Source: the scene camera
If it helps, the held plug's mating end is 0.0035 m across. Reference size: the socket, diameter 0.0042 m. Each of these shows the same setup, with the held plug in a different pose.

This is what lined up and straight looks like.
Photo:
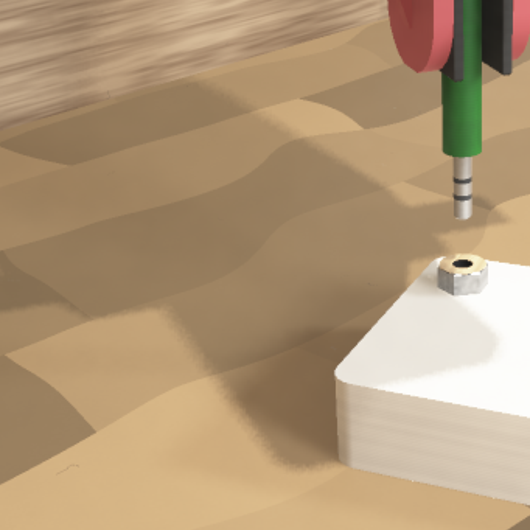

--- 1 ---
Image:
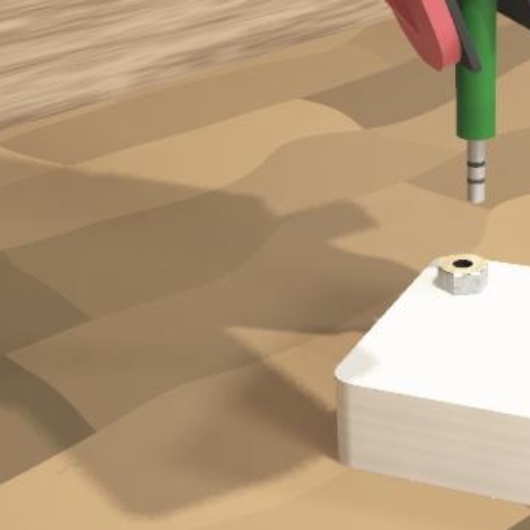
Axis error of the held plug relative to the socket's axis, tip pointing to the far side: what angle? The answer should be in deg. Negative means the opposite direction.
0
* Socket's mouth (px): x=462, y=263
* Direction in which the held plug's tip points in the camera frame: [0.01, 0.94, 0.34]
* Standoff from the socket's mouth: 13.0 mm

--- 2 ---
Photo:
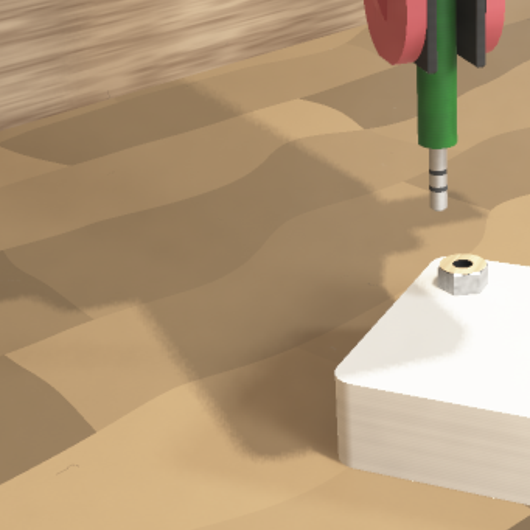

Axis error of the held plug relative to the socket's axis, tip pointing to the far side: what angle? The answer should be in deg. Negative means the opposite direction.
0
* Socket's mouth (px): x=462, y=263
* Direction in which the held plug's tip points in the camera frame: [0.01, 0.94, 0.33]
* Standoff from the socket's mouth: 10.9 mm

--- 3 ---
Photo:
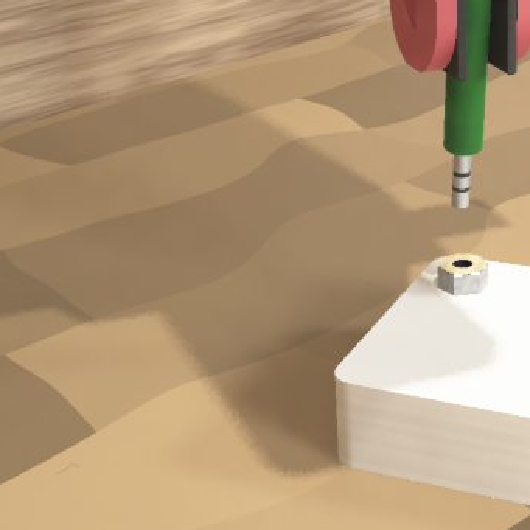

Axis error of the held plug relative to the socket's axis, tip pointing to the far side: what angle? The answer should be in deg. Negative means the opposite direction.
+11
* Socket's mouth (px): x=462, y=263
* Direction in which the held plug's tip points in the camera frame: [-0.04, 0.86, 0.52]
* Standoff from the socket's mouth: 11.3 mm

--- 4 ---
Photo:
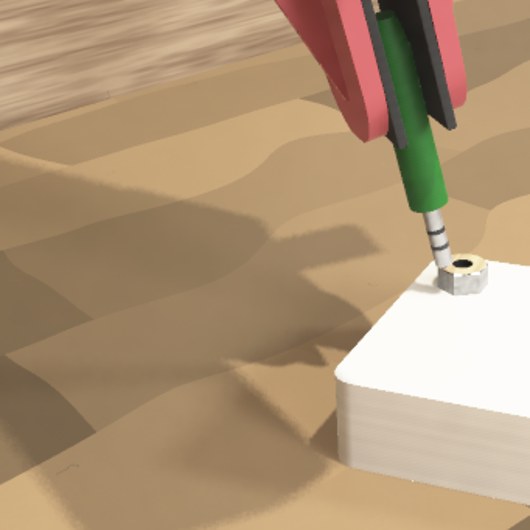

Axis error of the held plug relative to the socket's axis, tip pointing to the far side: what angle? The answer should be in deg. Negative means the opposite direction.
+5
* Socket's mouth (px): x=462, y=263
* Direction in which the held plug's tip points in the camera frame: [0.21, 0.89, 0.42]
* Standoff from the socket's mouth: 2.0 mm

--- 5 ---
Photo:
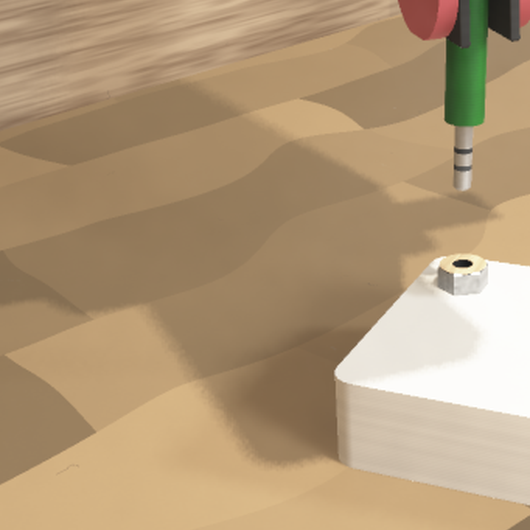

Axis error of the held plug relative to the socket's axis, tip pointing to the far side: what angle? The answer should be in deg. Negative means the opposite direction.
0
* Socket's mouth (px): x=462, y=263
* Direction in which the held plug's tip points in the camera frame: [-0.03, 0.94, 0.34]
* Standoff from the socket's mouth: 16.6 mm

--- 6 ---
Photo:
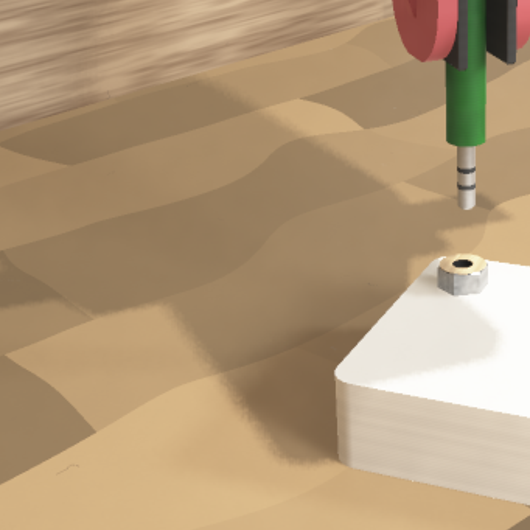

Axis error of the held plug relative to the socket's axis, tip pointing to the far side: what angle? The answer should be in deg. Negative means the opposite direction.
0
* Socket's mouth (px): x=462, y=263
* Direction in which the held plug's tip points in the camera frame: [0.01, 0.94, 0.34]
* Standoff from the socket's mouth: 11.9 mm

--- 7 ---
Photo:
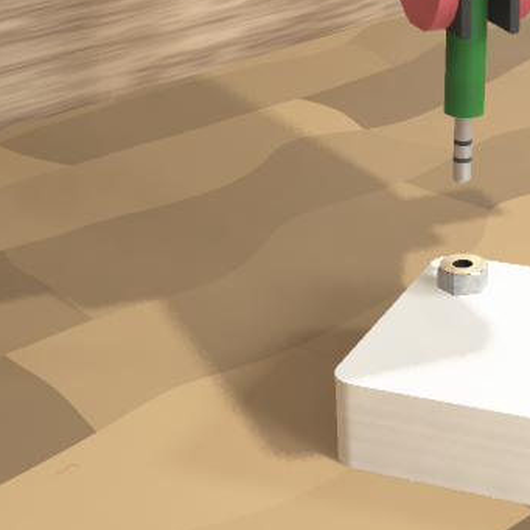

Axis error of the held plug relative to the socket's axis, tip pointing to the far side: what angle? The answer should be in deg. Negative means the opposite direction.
-1
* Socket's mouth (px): x=462, y=263
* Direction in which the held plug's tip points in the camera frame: [-0.03, 0.95, 0.32]
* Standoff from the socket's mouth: 17.8 mm
